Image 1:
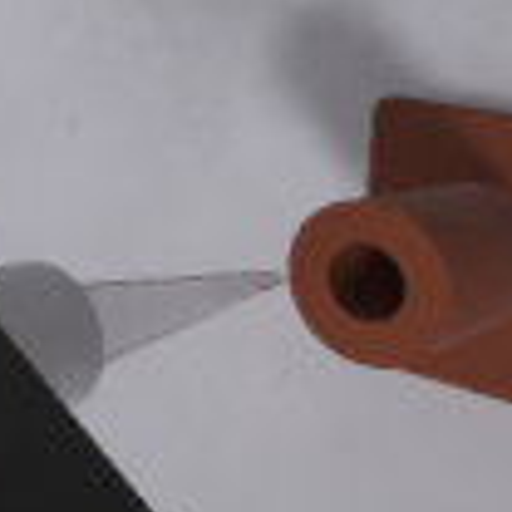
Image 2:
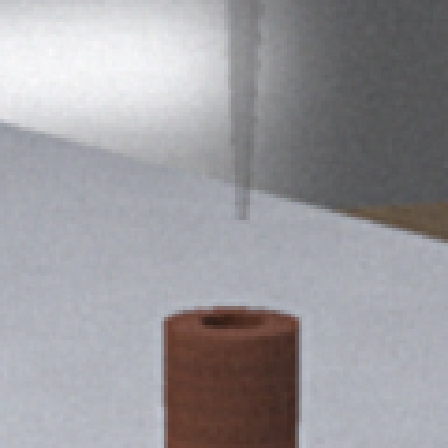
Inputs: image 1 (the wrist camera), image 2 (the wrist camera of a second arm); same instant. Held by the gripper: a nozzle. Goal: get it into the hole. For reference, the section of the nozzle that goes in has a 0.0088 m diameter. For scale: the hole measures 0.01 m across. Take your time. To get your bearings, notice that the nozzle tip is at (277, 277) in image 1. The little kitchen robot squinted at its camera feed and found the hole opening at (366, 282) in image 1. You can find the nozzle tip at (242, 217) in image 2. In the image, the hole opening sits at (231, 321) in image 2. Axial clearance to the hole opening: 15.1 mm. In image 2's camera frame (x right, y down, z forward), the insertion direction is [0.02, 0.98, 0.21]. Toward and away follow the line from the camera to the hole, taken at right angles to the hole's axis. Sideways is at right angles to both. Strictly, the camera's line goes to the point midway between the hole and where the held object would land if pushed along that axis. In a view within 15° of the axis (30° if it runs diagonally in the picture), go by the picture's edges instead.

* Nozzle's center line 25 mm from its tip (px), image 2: (242, 51)
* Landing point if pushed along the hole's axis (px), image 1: (322, 266)
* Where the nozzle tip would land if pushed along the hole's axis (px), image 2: (241, 313)
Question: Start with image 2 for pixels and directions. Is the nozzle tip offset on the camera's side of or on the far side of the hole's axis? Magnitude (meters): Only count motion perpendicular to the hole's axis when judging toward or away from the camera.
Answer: Far side, 0.0055 m
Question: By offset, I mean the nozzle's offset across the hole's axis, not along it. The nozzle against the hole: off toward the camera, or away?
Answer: away
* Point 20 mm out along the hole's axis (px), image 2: (232, 190)
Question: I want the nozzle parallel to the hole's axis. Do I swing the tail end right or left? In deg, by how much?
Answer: 0 deg
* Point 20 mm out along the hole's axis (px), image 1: (307, 298)
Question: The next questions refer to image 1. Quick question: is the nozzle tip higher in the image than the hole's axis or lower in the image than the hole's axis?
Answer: Higher
